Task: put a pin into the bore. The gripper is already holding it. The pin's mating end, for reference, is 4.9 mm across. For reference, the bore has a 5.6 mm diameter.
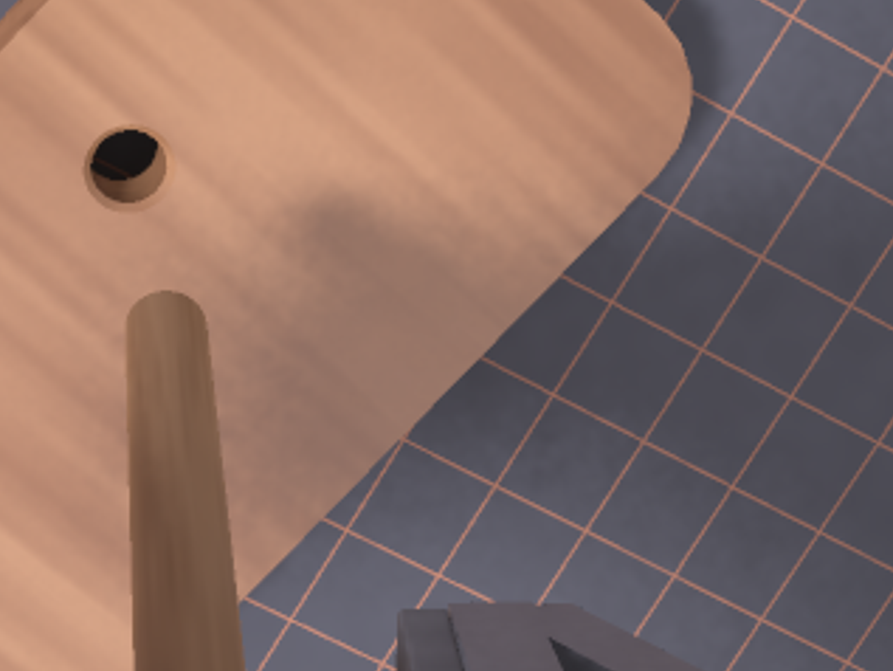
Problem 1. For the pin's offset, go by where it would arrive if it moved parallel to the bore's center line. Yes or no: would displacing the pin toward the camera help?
No
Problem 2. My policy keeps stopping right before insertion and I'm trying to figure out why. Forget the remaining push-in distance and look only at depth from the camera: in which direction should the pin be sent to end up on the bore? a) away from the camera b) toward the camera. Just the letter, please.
a
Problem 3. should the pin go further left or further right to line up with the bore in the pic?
further right
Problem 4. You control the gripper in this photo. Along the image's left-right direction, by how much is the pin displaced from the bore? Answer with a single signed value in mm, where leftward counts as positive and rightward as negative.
+1.3 mm
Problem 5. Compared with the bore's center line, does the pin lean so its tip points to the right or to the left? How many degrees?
6 deg right
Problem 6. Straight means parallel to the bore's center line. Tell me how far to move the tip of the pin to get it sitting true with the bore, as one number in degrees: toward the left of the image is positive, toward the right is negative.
6°
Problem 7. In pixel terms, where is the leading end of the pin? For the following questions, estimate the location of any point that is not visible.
(165, 324)
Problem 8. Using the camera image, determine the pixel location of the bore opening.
(129, 169)
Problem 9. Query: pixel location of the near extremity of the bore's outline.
(117, 134)
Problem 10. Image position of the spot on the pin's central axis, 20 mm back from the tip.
(176, 477)
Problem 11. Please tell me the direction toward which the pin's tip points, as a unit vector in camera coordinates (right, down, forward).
[0.01, -0.23, 0.97]
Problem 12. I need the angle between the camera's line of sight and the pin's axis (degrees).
23
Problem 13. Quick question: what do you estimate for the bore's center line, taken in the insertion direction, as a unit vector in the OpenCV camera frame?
[-0.10, -0.23, 0.97]
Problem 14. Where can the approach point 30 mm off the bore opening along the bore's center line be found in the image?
(191, 331)
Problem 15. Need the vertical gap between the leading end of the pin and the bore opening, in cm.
3.00
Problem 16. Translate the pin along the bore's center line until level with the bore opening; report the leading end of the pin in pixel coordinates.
(108, 163)
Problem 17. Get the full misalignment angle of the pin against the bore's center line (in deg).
6
